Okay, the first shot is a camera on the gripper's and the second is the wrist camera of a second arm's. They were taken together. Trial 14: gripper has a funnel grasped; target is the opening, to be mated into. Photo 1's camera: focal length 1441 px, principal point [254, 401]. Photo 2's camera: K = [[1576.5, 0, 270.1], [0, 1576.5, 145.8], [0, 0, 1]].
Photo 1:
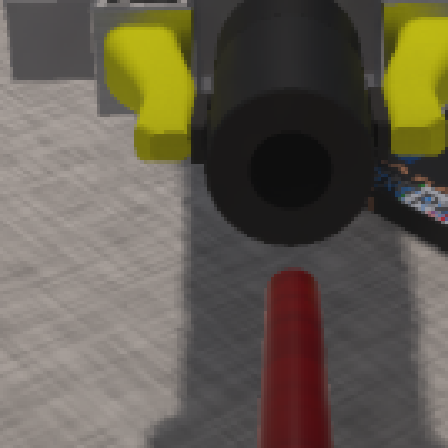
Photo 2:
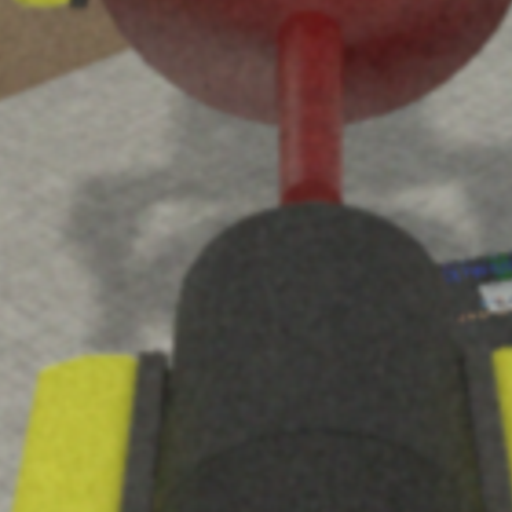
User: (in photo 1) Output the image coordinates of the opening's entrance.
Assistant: [290, 170]
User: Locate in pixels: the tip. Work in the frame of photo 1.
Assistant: [293, 292]
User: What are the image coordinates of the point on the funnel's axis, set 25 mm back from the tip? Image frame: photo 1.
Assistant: [294, 409]
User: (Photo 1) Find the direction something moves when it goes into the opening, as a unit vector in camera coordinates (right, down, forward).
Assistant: [0.01, -0.55, 0.84]
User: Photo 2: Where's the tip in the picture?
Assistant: [311, 207]
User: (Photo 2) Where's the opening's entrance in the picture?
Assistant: [313, 317]
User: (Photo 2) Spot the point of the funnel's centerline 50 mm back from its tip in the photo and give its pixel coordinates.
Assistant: [309, 7]
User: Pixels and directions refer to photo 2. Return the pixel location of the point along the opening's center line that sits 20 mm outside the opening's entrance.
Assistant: [311, 196]
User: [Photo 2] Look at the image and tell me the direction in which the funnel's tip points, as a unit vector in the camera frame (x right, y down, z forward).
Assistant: [-0.02, 0.47, -0.88]
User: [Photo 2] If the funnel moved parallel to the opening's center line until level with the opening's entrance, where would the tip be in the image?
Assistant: [314, 360]
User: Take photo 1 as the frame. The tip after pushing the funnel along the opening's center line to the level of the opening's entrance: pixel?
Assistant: [291, 201]
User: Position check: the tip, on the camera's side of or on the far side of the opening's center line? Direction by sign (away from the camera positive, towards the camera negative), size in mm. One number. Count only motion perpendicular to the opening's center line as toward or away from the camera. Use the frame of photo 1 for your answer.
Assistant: 4
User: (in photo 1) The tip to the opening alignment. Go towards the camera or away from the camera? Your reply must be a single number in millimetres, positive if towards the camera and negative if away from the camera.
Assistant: 4
